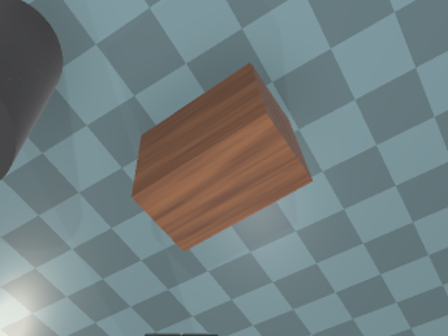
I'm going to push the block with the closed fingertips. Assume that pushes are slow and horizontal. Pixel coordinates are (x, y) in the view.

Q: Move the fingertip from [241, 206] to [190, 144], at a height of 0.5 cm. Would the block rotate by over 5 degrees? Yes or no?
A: Yes
